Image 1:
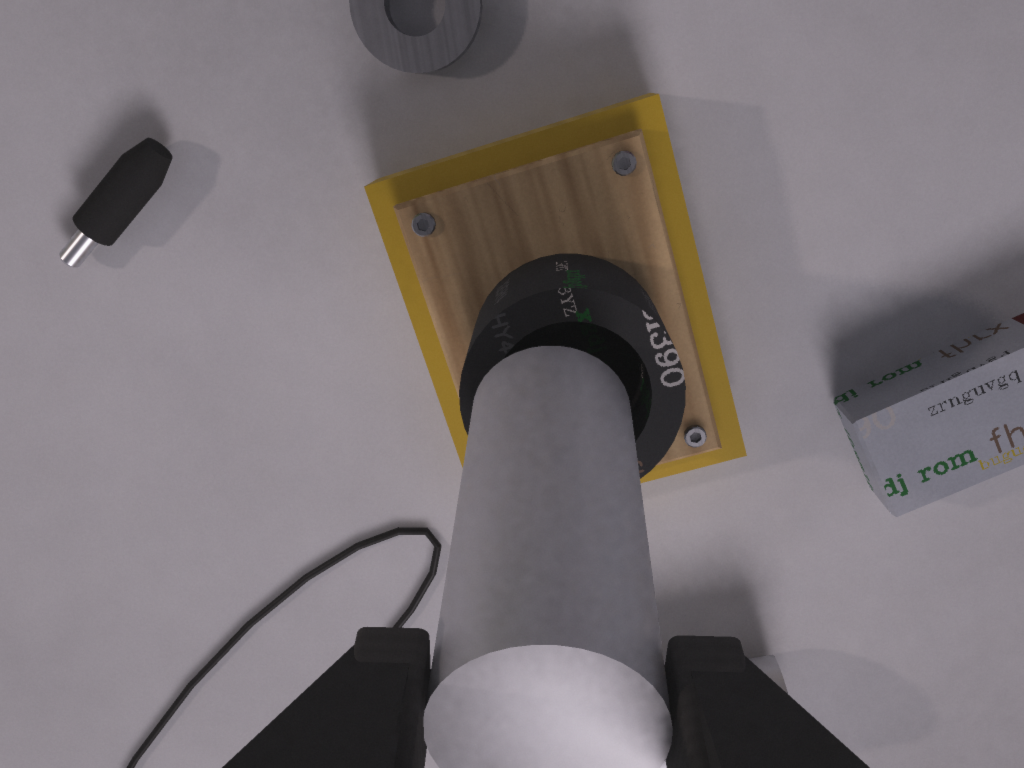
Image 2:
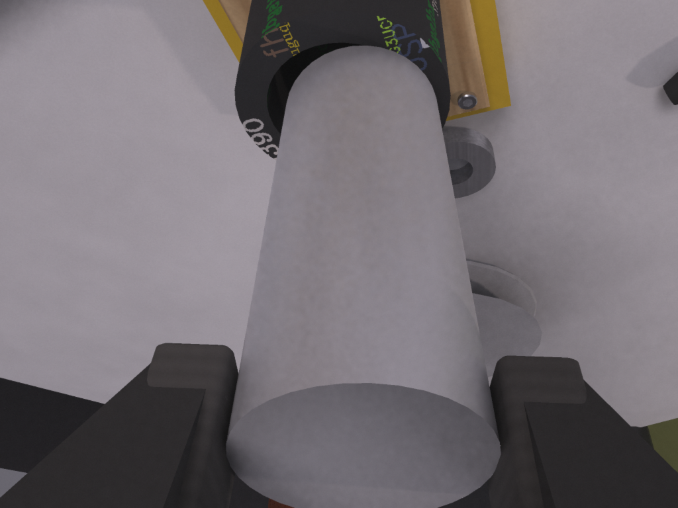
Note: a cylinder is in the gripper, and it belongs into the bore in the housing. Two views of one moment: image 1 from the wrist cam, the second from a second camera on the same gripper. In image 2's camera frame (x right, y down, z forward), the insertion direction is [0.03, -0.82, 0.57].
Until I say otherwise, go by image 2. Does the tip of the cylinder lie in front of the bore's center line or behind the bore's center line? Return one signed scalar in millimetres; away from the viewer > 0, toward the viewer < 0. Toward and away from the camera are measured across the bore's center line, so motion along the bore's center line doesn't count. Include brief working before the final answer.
Image 2: leading end at (361, 118), bore at (342, 107)
Image 1: leading end at (551, 415), bore at (571, 398)
Let g be the gap along the axis, d the offset away from image 2's camera, and s the offset to the right in image 2
s ≈ 3.9 mm
In image 2 it looks 2.0 mm out along the axis: 0.66 g + 0.75 d - 0.02 s = 2.0
In image 1 it looks 2.9 mm out along the axis: 0.34 g - 0.93 d - 0.14 s = 2.9
Solving: g = 5.2 mm, d = -1.8 mm
So: -1.8
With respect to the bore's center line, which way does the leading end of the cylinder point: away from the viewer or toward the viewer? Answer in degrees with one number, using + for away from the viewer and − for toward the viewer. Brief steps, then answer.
If it were straight, the cylinder would be seen about 42° from end-on
It's seen about 31° from end-on
Its back end leans 42 - 31 = 11° toward the viewer, so its leading end points away from the viewer
So: +11
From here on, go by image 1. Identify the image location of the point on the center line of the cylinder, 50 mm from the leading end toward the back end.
(548, 605)
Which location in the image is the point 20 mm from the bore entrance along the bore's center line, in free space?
(575, 437)
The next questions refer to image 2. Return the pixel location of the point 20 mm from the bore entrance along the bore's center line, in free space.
(339, 180)
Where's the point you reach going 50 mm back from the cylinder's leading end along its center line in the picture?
(361, 311)
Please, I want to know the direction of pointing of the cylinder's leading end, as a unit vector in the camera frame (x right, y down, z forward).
[0.03, -0.69, 0.72]
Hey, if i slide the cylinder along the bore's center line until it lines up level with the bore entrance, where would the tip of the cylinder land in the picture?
(361, 100)
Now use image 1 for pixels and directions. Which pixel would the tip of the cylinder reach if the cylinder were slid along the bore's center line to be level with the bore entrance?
(551, 406)
